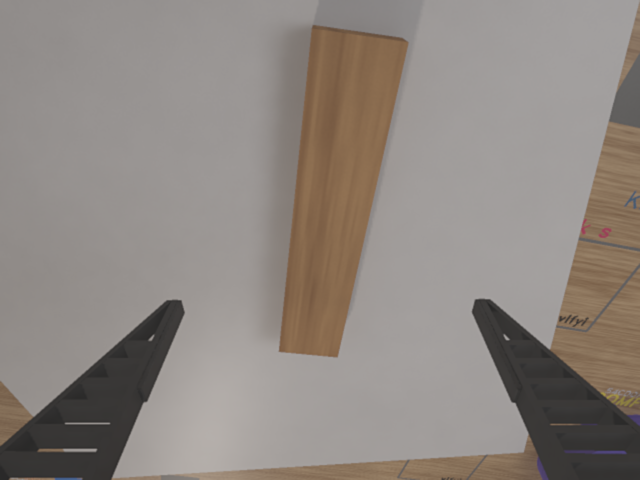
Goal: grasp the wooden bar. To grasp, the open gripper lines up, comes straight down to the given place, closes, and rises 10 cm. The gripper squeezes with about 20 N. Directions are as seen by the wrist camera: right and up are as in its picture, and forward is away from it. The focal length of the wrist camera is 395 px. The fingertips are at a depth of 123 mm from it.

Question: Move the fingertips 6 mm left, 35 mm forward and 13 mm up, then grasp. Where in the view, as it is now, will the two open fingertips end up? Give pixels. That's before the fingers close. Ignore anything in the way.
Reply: [198, 258] and [422, 257]

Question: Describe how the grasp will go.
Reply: The fingers miss it, and close on air.

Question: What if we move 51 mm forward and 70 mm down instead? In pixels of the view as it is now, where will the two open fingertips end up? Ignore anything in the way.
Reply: [223, 445] and [427, 445]

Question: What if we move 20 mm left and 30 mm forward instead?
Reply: [158, 293] and [390, 292]

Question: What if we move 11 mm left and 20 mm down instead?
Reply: [149, 369] and [438, 368]
